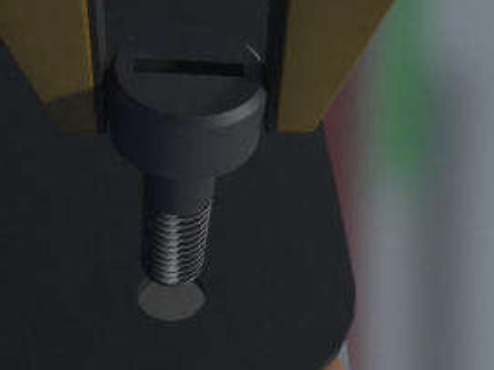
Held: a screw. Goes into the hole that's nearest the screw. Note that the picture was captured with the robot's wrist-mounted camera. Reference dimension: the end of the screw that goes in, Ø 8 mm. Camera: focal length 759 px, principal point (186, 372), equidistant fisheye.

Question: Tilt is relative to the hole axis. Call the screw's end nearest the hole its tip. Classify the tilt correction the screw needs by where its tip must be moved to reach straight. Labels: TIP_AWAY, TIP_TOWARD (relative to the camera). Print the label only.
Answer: TIP_TOWARD

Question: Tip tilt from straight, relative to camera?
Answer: 8° away from the camera.

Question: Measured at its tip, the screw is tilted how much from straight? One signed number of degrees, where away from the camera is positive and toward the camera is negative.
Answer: +8°

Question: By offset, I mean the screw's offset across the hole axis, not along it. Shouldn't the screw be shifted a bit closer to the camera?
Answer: No

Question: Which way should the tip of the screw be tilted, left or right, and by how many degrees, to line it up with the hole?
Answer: Right, 4 degrees

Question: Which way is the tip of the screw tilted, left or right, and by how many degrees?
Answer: Left, 4 degrees
